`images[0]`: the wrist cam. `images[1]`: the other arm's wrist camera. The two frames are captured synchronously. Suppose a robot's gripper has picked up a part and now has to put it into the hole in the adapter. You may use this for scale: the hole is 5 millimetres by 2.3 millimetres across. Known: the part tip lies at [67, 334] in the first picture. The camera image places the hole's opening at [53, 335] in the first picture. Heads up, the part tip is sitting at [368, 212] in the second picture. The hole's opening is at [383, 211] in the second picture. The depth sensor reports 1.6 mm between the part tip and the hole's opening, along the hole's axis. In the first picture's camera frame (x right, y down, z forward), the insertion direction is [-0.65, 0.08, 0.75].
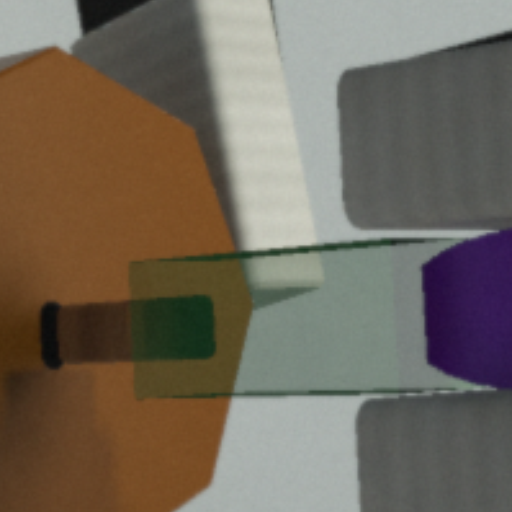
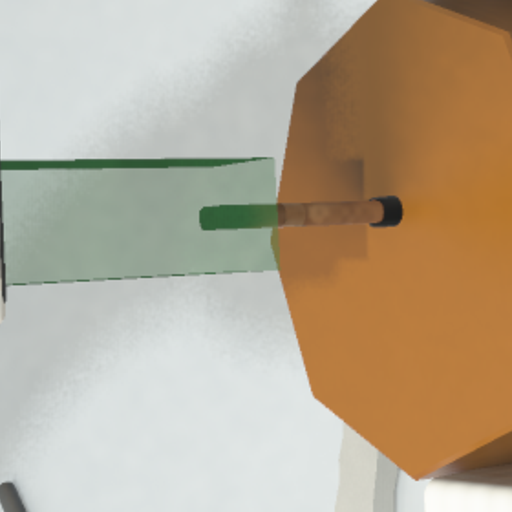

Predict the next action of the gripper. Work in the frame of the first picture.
It's lined up and straight, so slide it straight in.
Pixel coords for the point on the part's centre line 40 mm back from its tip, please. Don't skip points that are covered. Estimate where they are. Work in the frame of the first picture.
[488, 311]
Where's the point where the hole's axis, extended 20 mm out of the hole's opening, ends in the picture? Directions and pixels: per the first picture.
[238, 325]
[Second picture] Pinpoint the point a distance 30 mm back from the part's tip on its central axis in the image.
[37, 223]
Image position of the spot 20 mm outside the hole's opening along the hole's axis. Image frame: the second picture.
[176, 219]
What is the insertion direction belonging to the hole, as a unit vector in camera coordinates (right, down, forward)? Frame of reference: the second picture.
[0.86, -0.02, 0.52]
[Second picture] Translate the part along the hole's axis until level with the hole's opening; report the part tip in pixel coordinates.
[383, 211]
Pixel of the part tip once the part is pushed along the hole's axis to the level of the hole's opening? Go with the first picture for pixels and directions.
[53, 335]
